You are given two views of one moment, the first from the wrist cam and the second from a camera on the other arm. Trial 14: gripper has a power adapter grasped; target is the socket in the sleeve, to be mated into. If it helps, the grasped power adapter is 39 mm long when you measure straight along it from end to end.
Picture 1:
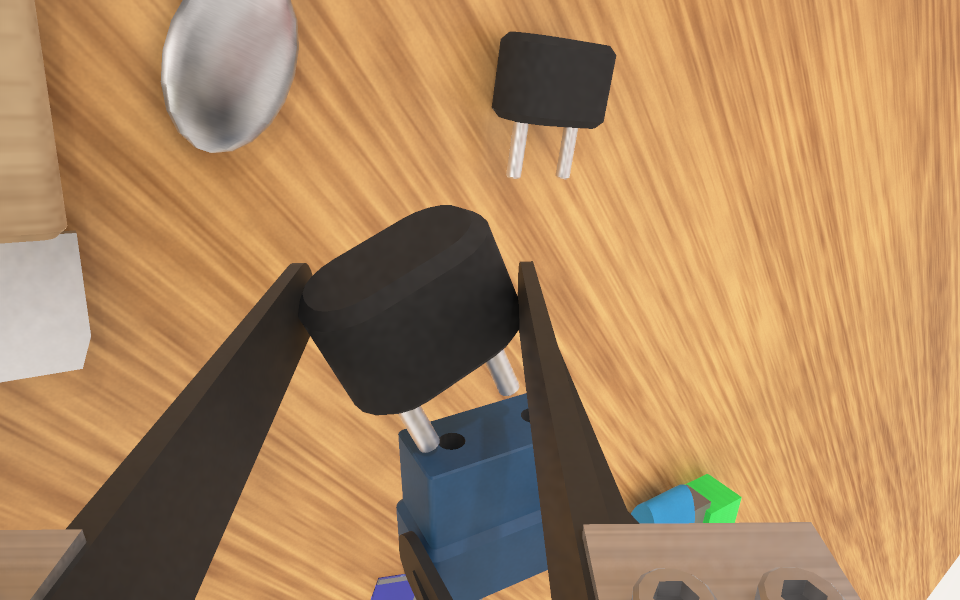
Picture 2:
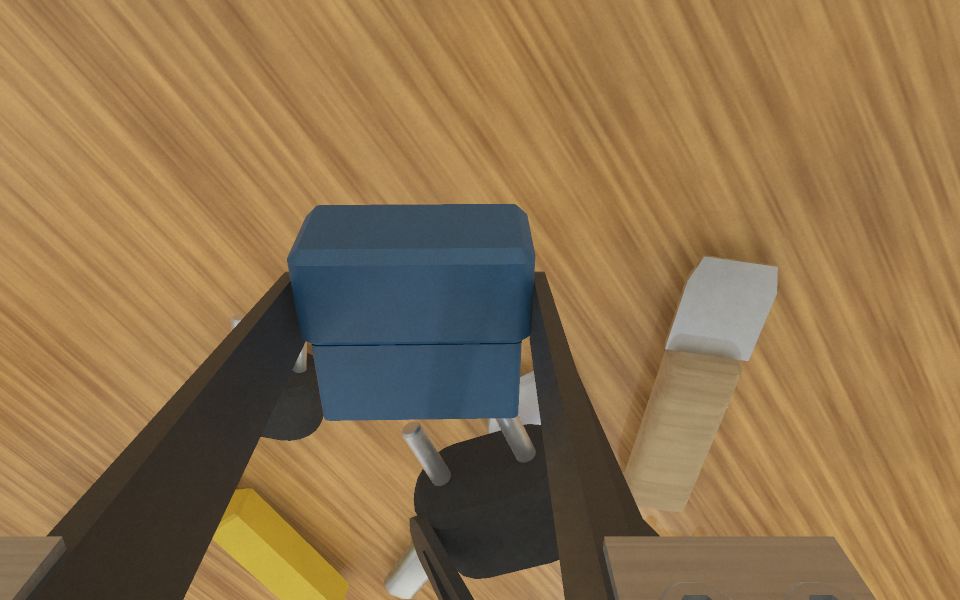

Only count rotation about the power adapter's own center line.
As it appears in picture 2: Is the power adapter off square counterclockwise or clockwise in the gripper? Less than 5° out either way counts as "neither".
Clockwise

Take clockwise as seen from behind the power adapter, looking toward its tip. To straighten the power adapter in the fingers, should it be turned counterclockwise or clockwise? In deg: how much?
Clockwise, 29.5°

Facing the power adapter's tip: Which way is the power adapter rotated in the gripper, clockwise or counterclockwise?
Clockwise
